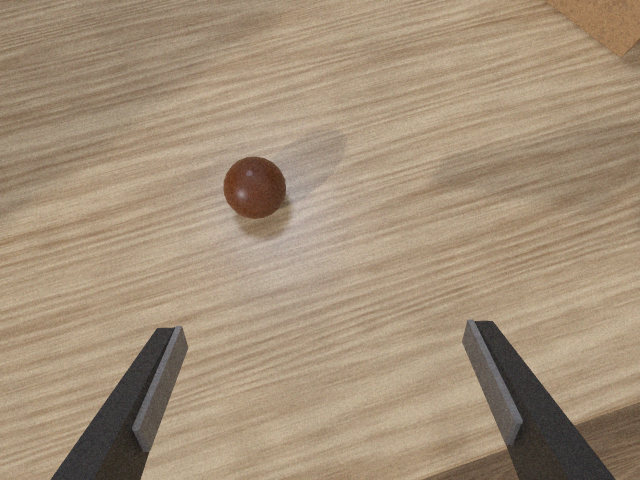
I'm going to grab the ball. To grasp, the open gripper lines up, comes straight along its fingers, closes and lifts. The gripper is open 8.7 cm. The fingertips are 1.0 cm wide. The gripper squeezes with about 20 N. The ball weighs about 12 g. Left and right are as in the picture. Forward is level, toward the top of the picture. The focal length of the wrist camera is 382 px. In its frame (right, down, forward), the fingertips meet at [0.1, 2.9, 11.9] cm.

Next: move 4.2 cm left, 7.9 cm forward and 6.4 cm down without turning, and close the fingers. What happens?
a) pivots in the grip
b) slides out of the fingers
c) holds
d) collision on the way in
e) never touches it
c
